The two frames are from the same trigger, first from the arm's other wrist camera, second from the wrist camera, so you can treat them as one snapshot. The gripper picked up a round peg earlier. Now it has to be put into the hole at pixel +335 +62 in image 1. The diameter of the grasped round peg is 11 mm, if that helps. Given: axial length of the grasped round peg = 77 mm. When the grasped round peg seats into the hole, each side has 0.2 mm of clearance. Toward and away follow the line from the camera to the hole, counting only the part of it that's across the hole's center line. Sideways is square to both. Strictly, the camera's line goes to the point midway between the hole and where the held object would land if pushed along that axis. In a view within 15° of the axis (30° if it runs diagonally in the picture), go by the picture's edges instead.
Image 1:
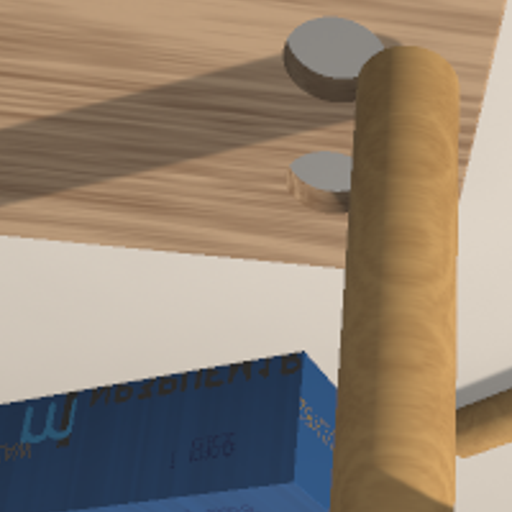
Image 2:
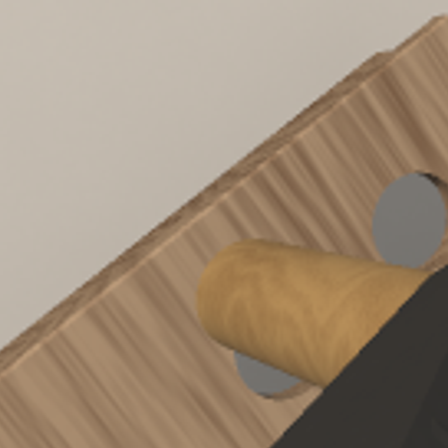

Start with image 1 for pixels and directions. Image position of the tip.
(408, 88)
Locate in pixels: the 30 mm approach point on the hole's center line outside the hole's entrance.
(318, 293)
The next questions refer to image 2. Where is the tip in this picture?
(249, 293)
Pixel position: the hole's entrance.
(287, 343)
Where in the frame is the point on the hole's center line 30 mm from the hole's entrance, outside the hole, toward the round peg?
(418, 392)
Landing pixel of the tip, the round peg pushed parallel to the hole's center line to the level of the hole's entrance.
(238, 290)
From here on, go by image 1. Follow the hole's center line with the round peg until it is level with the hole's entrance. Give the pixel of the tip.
(409, 65)
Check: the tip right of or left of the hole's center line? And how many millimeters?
7.9 mm right
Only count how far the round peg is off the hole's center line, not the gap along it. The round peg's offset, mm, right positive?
7.9 mm
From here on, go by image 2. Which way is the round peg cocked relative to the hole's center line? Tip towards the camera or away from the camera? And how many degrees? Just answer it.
0.0 degrees
